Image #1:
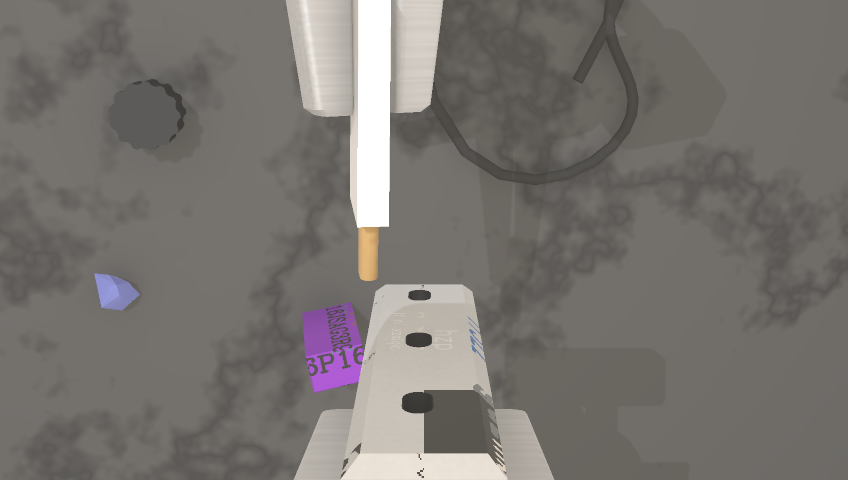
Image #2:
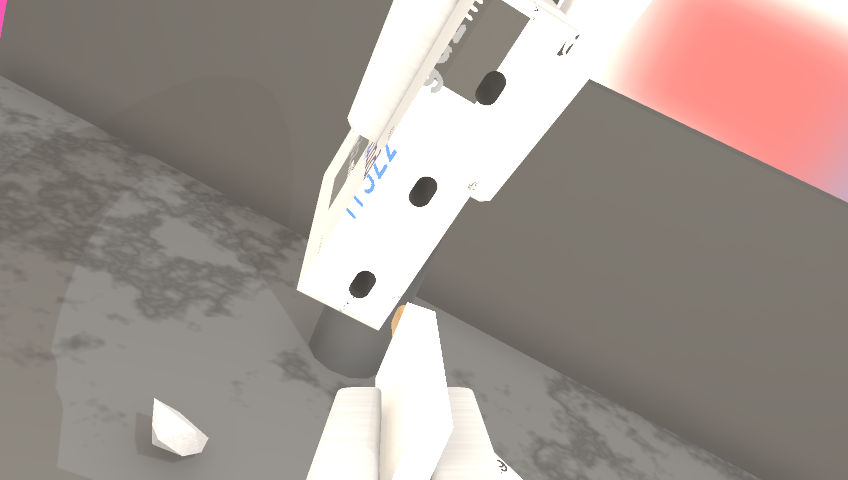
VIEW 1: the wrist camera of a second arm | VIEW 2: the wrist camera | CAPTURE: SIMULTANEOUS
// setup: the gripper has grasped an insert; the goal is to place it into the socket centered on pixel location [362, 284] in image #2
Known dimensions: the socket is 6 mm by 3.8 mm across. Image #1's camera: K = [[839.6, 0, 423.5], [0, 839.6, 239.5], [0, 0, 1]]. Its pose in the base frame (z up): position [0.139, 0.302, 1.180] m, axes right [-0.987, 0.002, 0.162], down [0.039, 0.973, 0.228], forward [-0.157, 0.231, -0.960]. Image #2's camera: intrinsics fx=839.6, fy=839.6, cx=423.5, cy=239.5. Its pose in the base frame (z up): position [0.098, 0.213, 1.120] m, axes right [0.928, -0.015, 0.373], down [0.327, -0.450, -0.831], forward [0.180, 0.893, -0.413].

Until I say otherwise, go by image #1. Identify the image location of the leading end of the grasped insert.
(368, 274)
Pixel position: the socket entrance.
(419, 295)
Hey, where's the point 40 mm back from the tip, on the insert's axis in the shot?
(369, 31)
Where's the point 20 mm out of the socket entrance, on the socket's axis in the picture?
(419, 177)
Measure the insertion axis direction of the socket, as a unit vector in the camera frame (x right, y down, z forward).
[0.00, 0.97, 0.24]
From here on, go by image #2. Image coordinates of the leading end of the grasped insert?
(402, 317)
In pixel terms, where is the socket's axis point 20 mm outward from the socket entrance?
(356, 346)
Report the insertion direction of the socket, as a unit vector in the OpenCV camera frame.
[-0.02, -0.44, 0.90]
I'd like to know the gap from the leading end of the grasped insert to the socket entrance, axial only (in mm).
3 mm
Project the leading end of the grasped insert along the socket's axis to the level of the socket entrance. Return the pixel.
(402, 307)
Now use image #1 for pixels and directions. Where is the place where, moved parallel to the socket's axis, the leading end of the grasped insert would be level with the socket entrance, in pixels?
(368, 294)
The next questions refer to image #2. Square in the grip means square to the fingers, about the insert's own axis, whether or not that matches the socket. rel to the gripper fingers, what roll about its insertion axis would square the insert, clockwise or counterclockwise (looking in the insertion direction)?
counterclockwise
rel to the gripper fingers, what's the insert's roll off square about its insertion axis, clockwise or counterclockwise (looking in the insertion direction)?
clockwise
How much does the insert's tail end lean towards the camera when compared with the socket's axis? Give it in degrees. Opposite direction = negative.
+8
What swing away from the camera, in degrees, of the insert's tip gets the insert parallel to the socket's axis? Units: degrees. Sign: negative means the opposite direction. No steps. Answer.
-8
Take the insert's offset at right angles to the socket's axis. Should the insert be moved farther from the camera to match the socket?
No
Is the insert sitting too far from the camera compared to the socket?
Yes
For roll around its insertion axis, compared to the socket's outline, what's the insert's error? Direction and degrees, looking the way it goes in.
Counterclockwise 9°
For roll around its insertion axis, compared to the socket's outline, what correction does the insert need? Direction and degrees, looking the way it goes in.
Clockwise 9°
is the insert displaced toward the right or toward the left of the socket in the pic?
toward the right
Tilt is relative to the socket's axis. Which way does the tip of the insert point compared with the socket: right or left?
Left
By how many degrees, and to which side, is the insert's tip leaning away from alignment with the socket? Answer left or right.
2 degrees, left
